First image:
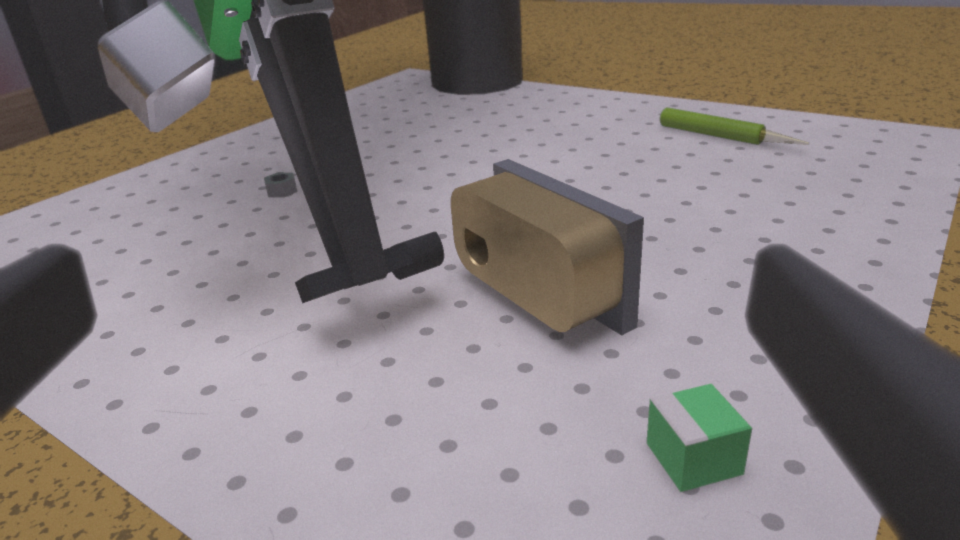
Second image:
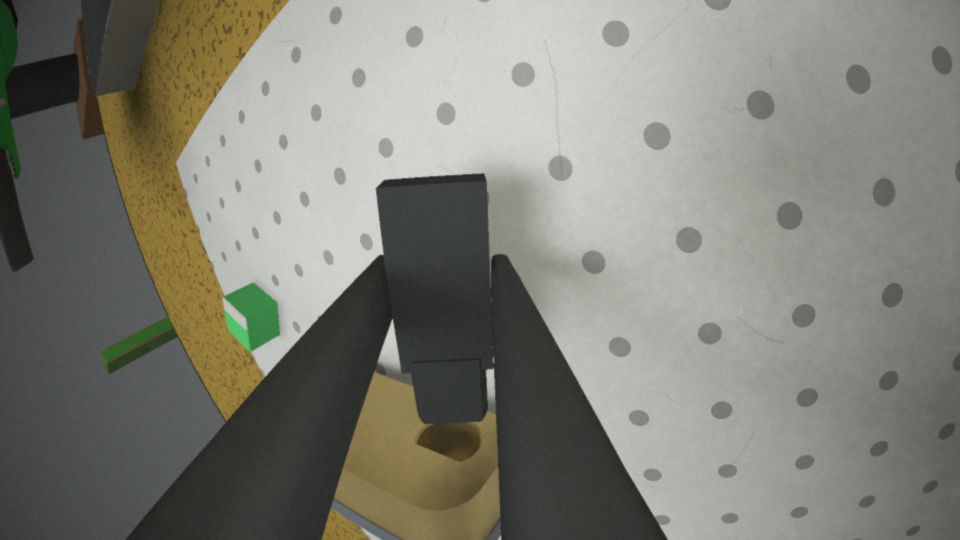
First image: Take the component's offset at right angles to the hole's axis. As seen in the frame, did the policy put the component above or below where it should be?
Above

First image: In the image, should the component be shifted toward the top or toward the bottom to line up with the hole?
Toward the bottom

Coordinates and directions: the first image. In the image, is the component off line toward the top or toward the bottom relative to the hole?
Toward the top

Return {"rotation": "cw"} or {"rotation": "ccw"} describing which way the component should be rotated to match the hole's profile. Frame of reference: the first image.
{"rotation": "cw"}

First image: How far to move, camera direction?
3 mm toward the camera.

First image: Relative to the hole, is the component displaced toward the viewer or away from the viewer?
Away from the viewer
